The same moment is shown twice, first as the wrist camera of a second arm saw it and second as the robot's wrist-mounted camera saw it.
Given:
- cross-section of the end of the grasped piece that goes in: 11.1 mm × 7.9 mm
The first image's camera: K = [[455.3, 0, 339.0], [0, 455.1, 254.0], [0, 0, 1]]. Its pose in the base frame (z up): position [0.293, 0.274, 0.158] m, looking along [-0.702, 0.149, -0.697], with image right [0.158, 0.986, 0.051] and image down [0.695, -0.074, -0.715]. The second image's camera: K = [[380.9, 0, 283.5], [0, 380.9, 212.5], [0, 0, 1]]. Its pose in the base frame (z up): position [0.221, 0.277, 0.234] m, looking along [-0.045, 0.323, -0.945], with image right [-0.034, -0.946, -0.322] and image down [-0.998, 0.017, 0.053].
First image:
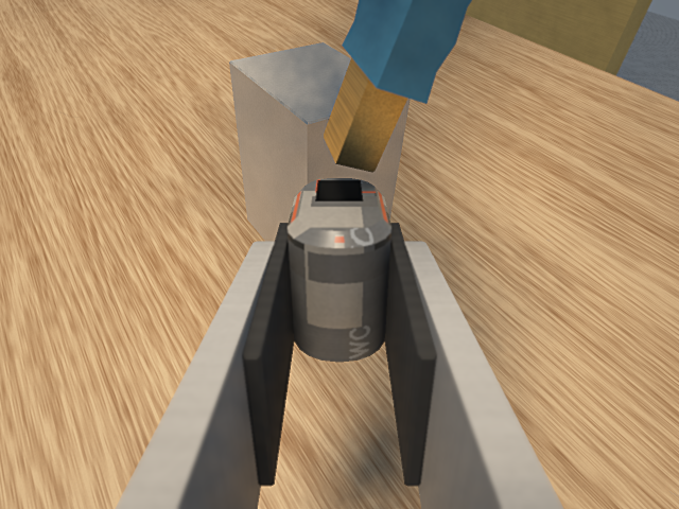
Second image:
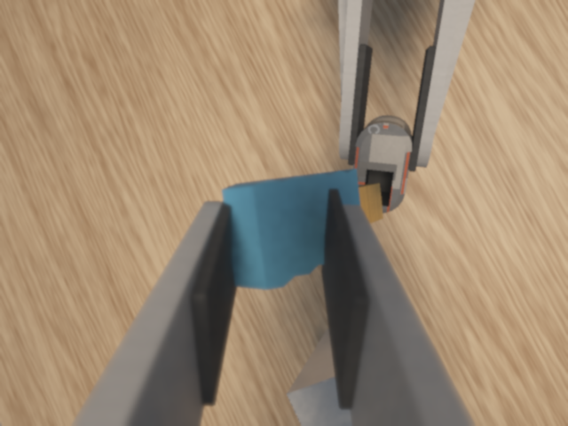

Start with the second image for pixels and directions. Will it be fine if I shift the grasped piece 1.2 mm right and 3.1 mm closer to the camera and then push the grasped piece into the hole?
Not yet. Swing the grasped piece's tail end 21.3° right and 4.8° farther from the camera, pivoting on its tip. Turn it 15.9° clockwise, as seen from its tail end. Then make that move, and guide it straight in.

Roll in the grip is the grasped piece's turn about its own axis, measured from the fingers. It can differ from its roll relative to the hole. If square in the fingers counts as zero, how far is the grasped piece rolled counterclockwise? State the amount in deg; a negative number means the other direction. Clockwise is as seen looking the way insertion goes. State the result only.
11.2
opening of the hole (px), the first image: (339, 190)
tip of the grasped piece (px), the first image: (347, 154)
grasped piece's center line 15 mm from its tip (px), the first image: (378, 78)
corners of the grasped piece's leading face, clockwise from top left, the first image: (323, 138), (357, 146), (372, 172), (335, 164)
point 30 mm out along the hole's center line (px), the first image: (339, 14)
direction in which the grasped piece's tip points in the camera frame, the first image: [-0.35, 0.76, 0.54]
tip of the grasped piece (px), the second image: (370, 201)
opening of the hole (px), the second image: (377, 188)
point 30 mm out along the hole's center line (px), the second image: (369, 220)
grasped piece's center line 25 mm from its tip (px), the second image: (330, 213)
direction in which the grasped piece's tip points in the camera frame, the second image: [0.60, -0.15, 0.78]
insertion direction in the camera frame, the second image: [0.29, -0.34, 0.89]
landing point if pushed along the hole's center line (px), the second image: (372, 195)
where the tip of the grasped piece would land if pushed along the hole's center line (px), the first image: (347, 185)

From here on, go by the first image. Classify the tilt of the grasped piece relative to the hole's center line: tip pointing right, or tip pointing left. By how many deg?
20.5° left

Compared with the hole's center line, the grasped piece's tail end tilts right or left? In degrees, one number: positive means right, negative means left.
20.5

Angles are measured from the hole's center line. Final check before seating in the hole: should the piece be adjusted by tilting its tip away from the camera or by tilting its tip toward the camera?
It should be adjusted by tilting its tip 7.7° toward the camera.

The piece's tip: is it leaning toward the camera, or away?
away
